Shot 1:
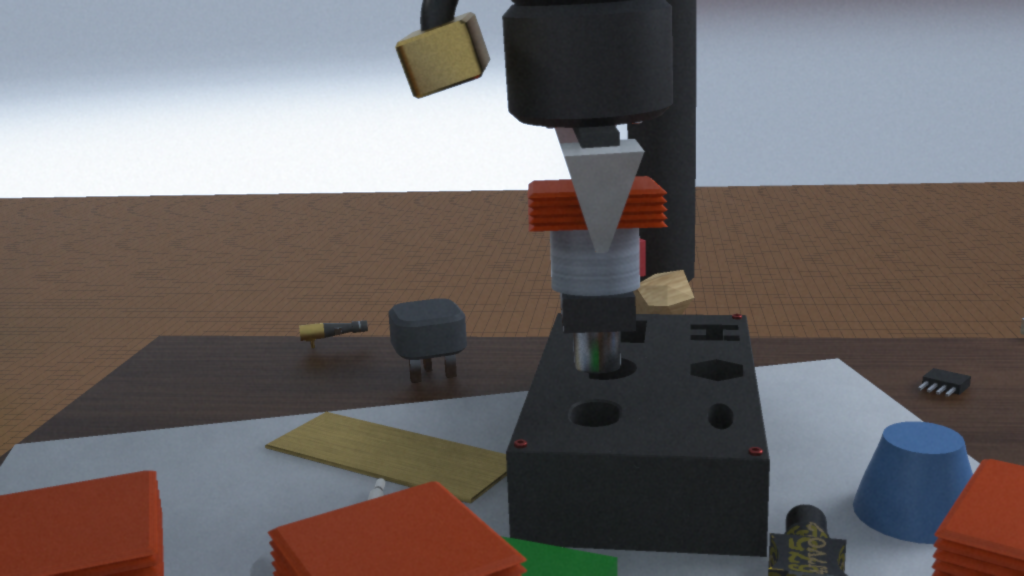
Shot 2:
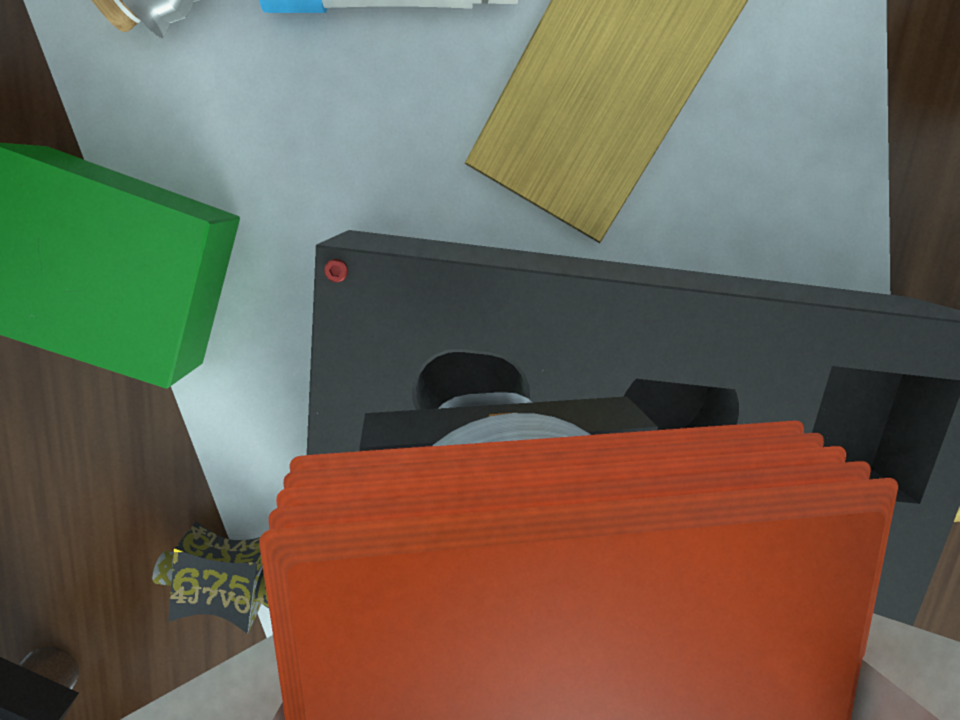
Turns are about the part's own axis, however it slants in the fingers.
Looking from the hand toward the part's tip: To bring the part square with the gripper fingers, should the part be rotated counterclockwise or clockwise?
Counterclockwise
